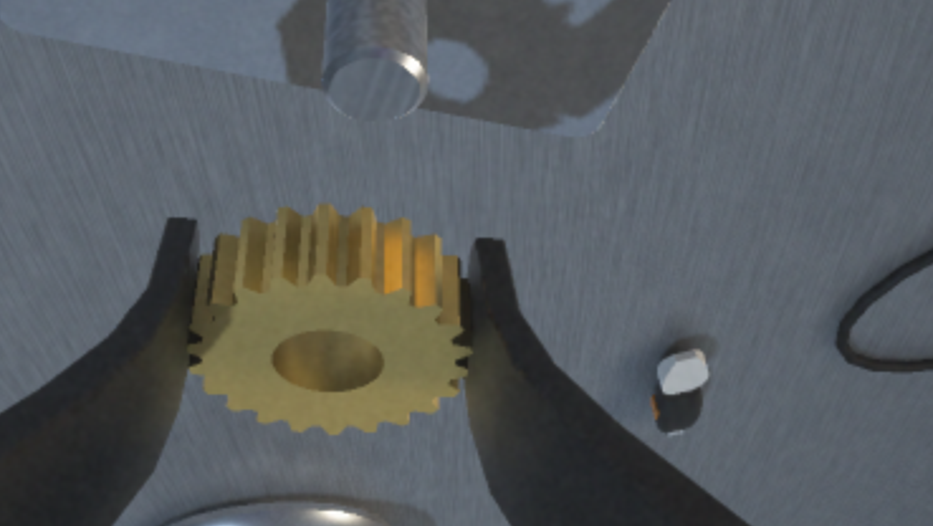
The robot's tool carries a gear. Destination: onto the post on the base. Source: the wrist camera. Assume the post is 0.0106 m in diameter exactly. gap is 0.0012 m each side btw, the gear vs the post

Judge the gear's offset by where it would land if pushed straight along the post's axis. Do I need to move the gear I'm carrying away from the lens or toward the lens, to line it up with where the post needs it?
I need to move it toward the lens.

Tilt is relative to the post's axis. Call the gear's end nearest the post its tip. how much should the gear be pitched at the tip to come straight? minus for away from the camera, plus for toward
+2°

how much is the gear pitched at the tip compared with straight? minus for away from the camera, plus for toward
-2°

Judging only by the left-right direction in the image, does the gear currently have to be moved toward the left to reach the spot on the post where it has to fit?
No

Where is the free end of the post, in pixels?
(374, 90)

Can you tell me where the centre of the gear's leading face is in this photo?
(331, 293)

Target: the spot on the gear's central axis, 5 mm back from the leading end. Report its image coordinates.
(329, 327)

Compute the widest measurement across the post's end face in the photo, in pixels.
91 px

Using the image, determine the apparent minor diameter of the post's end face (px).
63 px

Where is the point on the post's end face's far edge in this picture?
(372, 121)

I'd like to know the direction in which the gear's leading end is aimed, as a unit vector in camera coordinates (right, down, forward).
[0.04, -0.68, 0.73]

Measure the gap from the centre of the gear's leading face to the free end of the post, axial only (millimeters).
0.8 mm

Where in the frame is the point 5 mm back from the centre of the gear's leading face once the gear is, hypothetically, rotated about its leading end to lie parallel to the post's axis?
(329, 328)

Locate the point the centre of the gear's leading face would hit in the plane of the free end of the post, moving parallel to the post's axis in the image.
(331, 288)
